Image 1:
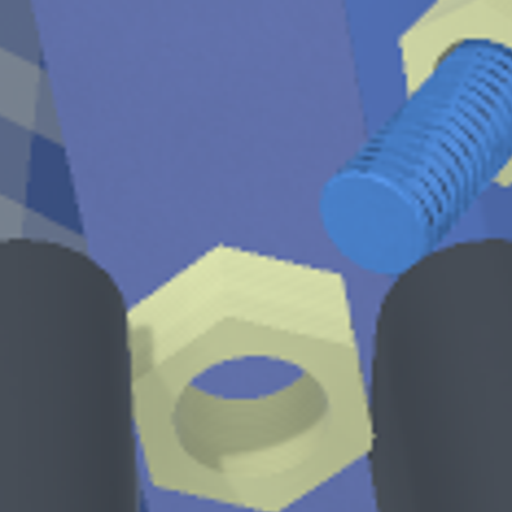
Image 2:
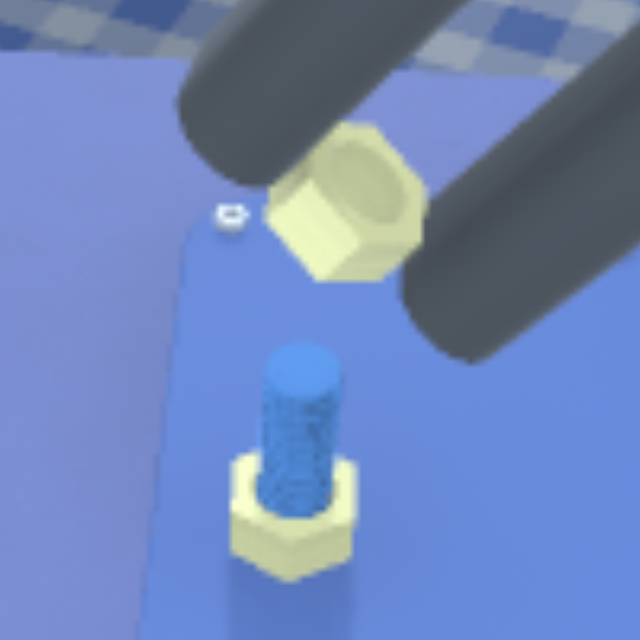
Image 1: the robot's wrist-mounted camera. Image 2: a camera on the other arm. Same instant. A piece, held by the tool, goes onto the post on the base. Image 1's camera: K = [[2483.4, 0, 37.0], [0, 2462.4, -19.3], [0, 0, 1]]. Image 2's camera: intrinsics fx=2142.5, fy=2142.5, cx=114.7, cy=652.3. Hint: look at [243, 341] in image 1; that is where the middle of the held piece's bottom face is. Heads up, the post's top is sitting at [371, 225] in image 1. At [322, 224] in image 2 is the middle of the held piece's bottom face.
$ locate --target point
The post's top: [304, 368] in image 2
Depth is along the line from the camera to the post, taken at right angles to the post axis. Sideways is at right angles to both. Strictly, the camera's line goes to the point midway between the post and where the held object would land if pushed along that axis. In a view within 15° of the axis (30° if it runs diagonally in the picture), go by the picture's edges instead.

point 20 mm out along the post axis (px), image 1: [210, 402]
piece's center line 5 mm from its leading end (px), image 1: [249, 396]
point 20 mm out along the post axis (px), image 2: [317, 210]
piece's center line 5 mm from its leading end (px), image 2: [356, 194]
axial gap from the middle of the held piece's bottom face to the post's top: 0.017 m
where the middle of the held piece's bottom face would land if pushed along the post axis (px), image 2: [311, 353]
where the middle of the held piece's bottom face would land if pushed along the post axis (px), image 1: [375, 197]
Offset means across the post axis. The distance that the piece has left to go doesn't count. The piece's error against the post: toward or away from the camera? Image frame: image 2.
Away
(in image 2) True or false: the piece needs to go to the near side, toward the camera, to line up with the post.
True
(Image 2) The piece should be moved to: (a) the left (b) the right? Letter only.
a
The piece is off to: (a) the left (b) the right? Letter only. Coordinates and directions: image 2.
b
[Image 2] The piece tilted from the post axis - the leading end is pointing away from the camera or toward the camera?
away
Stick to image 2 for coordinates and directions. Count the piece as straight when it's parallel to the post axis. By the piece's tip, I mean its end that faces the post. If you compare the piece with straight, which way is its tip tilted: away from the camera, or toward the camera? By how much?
Away from the camera, 6 degrees
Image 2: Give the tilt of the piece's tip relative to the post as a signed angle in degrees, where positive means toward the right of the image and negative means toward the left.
-34°
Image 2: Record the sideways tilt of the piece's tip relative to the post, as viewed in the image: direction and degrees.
Left, 34°
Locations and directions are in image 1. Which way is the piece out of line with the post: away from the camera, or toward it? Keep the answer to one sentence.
It is out of line toward the camera.
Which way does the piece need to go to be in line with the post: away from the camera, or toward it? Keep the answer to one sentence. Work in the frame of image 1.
It needs to go away from the camera.
